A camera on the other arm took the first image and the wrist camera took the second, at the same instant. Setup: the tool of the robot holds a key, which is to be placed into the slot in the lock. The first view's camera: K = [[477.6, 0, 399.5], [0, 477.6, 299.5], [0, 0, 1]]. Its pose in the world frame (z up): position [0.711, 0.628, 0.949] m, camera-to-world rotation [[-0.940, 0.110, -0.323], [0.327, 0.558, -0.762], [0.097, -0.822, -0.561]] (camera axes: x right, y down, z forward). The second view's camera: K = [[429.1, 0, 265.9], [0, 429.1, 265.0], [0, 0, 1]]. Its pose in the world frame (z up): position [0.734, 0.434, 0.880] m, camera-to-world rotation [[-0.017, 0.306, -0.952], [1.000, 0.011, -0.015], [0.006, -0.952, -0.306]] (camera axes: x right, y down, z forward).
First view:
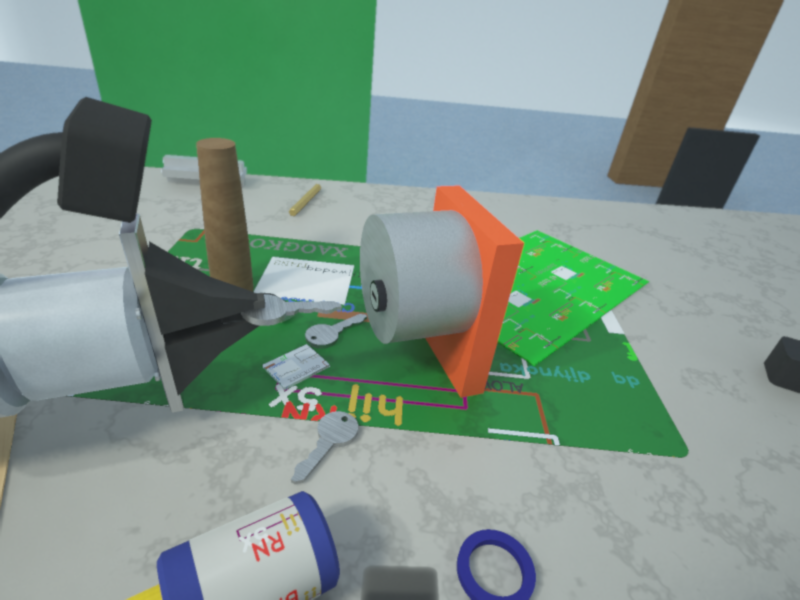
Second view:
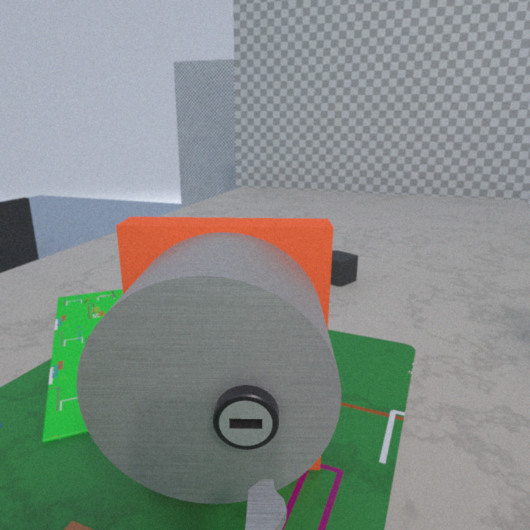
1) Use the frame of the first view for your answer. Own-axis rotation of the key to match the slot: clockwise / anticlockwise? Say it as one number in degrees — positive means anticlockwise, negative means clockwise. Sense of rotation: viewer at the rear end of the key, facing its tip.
0
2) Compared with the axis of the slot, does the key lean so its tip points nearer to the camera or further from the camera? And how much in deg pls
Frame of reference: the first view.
3 degrees further
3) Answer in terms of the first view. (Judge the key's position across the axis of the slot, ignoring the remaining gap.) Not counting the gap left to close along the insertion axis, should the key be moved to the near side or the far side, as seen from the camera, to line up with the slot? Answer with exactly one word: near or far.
far
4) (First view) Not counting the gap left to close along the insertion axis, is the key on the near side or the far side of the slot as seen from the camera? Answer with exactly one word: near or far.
near
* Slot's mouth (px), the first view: [374, 296]
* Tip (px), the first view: [340, 307]
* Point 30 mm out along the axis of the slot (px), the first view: [318, 302]
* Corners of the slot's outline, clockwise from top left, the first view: [372, 289], [376, 298], [376, 303], [371, 294]
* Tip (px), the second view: [267, 484]
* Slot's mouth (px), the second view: [245, 423]
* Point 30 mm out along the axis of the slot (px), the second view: [235, 525]
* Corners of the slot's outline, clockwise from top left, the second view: [229, 418], [262, 418], [262, 428], [229, 428]
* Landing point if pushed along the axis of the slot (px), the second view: [268, 424]
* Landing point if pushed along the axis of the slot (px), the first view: [377, 302]
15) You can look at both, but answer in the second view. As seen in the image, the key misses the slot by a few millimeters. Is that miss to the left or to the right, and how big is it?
To the right, 6 mm
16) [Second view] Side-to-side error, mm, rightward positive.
6 mm
